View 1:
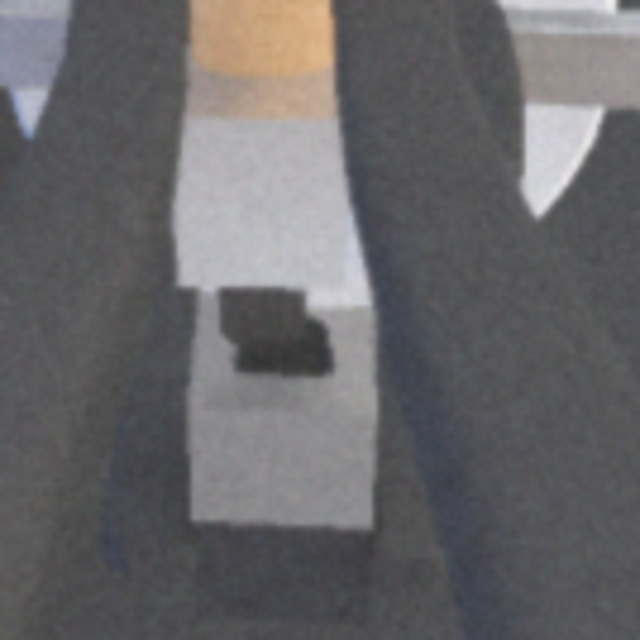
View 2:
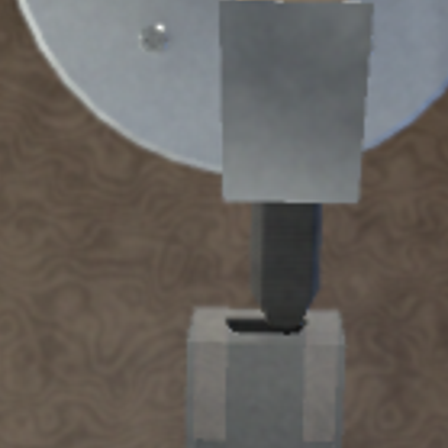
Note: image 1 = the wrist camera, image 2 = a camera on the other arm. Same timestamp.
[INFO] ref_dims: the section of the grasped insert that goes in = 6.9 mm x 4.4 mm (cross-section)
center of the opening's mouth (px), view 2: [266, 325]
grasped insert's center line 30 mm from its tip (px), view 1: [262, 63]
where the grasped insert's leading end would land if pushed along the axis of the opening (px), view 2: [284, 326]
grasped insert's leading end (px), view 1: [263, 341]
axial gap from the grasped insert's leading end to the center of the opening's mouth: 0 mm
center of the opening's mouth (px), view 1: [284, 344]
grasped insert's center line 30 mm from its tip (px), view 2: [293, 9]
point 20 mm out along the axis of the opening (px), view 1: [285, 165]
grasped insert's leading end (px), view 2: [284, 324]
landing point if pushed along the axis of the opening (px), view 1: [263, 342]
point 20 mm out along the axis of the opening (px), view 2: [271, 119]
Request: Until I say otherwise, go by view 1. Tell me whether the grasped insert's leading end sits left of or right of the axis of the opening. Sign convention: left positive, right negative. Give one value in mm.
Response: 2
